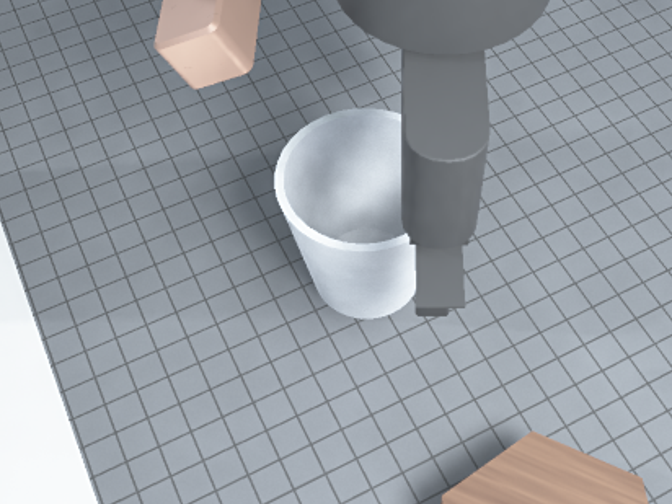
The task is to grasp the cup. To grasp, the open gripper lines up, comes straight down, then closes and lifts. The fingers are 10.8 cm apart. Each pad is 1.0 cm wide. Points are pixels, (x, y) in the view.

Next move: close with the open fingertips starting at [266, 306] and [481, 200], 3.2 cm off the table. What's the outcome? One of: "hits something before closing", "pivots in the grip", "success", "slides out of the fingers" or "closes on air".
success
